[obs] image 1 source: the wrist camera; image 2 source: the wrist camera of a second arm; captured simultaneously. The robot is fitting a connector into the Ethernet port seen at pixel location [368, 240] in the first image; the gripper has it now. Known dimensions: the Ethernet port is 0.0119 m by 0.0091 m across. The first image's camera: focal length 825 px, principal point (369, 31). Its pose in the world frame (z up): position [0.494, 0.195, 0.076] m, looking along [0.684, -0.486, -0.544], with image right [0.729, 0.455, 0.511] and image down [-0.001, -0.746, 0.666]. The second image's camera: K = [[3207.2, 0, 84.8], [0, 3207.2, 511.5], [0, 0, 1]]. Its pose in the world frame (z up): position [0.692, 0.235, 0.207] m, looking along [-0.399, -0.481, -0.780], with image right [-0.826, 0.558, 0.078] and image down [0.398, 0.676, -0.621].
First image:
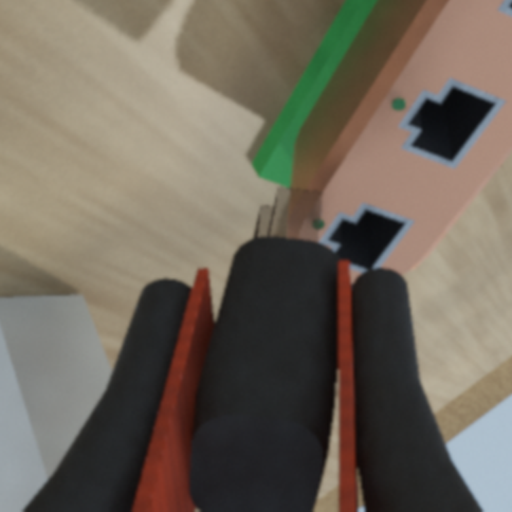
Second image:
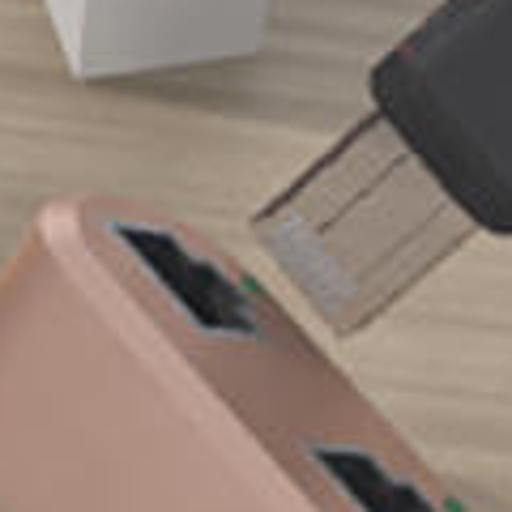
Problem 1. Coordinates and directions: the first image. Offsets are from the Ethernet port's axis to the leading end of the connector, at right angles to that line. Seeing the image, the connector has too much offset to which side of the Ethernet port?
The left
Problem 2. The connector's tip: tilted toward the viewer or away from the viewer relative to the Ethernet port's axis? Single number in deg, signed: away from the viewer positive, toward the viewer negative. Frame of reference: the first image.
12.0
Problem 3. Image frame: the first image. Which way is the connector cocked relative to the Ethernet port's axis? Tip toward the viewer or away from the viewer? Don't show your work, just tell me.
Away
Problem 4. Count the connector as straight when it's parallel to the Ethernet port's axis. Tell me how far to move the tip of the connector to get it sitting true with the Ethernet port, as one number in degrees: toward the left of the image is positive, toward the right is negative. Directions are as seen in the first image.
2.3°
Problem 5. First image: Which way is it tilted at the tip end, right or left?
right
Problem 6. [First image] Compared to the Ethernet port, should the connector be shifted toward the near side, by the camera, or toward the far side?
Toward the far side, 6 mm.
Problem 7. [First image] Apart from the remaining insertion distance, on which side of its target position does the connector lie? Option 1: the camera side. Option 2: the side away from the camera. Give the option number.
1
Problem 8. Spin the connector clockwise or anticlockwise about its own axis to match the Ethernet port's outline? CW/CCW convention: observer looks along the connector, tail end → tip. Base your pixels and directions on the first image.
Clockwise
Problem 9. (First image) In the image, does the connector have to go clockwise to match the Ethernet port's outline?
Yes.
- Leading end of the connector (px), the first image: (297, 221)
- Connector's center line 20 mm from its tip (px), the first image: (281, 315)
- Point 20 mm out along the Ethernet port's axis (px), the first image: (370, 355)
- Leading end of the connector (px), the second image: (304, 278)
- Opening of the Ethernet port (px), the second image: (184, 279)
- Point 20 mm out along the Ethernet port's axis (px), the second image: (331, 70)
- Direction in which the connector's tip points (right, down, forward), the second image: [-0.69, 0.60, 0.40]
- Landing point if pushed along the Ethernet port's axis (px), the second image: (288, 299)
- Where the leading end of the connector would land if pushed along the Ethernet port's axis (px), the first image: (298, 210)
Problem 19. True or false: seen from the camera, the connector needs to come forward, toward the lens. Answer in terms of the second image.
True
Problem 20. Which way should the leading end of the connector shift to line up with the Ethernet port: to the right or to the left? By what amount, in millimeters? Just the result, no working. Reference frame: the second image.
7 mm left
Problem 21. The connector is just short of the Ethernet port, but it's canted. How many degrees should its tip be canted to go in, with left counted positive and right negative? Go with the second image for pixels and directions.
-12.2°
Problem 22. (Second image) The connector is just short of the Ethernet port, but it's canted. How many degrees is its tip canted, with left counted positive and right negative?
+12.2°
